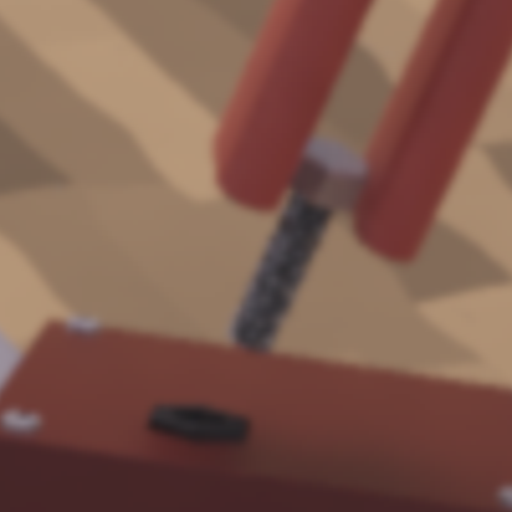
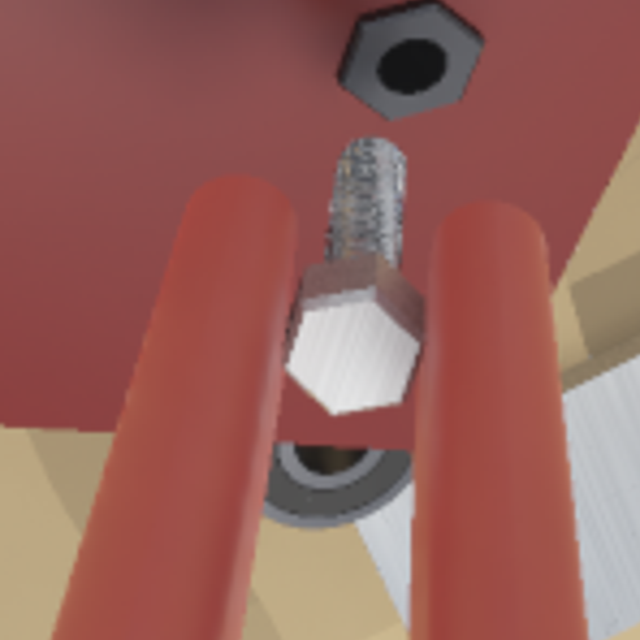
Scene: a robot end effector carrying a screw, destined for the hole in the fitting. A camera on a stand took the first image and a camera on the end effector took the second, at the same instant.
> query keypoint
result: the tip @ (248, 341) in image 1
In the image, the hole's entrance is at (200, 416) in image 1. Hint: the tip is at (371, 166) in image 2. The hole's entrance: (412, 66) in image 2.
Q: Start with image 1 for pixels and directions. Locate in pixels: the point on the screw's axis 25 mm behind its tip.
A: (328, 167)
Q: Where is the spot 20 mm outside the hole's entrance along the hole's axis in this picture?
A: (221, 256)
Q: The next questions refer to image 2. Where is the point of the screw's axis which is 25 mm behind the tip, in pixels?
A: (354, 341)
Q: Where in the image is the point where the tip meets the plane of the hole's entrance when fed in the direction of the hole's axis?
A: (354, 93)
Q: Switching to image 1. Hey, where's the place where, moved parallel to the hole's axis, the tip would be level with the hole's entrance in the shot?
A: (238, 414)
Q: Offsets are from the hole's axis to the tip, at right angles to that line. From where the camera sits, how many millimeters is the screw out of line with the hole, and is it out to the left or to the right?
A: 5 mm, to the right
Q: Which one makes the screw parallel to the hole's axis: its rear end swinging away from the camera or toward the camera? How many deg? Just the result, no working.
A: away, 12°
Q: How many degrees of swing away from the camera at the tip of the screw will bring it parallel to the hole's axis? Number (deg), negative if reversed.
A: -12
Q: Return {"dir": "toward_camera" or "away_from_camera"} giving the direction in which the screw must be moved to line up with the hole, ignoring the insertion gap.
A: {"dir": "toward_camera"}
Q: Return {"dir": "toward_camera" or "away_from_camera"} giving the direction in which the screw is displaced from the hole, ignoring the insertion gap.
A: {"dir": "away_from_camera"}
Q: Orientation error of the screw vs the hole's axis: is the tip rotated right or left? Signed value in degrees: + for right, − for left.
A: -16
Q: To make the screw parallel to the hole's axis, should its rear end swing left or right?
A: left
